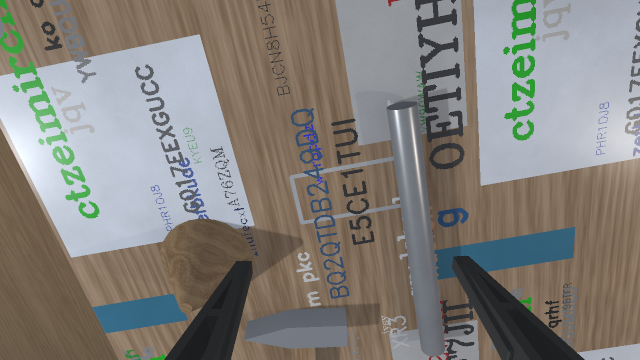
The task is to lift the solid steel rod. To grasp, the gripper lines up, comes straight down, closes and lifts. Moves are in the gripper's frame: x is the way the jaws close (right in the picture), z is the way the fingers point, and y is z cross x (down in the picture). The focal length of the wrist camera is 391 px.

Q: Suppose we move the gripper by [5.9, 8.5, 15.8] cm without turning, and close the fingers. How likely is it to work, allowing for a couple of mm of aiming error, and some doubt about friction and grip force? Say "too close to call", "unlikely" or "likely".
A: likely

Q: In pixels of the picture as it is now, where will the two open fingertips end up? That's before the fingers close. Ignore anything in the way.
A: [367, 239] and [450, 237]

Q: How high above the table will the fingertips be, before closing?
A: 0.7 cm

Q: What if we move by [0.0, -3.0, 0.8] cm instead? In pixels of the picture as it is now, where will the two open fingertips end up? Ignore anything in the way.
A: [248, 170] and [454, 166]

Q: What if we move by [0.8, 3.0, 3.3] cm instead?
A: [287, 279] and [437, 275]

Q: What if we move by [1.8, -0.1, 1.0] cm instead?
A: [309, 245] and [495, 240]

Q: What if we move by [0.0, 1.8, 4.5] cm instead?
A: [270, 243] and [415, 239]

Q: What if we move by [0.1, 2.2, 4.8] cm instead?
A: [274, 246] and [416, 243]

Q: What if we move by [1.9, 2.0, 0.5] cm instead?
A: [312, 302] and [494, 298]
